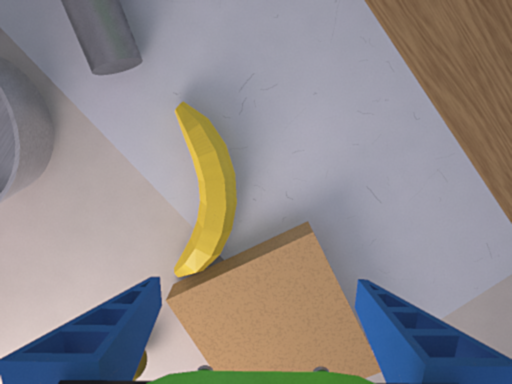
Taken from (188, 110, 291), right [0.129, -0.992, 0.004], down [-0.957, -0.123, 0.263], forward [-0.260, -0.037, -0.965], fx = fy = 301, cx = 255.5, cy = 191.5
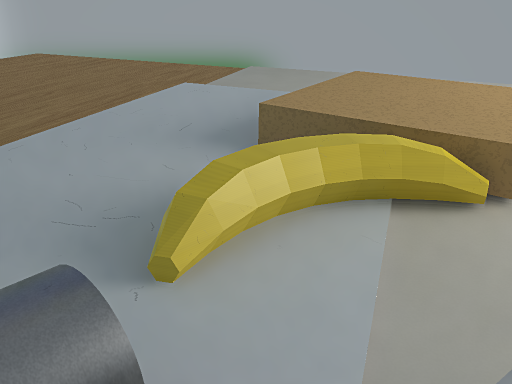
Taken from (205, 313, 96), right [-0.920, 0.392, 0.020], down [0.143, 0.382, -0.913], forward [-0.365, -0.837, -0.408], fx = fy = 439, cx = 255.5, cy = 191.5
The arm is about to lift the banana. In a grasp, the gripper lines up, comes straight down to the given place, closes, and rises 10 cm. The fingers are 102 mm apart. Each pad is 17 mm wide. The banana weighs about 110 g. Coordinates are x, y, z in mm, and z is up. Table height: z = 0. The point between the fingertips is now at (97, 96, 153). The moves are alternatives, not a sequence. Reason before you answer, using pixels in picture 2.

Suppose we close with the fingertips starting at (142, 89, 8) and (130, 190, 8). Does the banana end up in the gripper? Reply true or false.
Open fingertips: (199, 165) and (305, 250)
Their height above the table: 8 mm
Way in: clear.
The fingers overlap it by 22 mm from their tips.
Width at the pads: 40 mm
Once gripped, the pads press on it head-on.
Weight: about 110 g
Center of mass: (316, 180), 38 mm horizontally from the middle of where it's gripped
The pads can hold that.
Answer: true

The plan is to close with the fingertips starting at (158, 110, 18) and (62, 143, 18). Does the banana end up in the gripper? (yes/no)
Open fingertips: (179, 166) and (378, 164)
Their height above the table: 18 mm
Way in: a finger hits the banana at (378, 138).
Answer: no

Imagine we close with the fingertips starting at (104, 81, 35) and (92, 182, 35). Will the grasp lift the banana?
Open fingertips: (256, 110) and (384, 165)
Their height above the table: 35 mm
Way in: clear.
Between the pads: nothing. They close 4 mm short of it.
Answer: No.
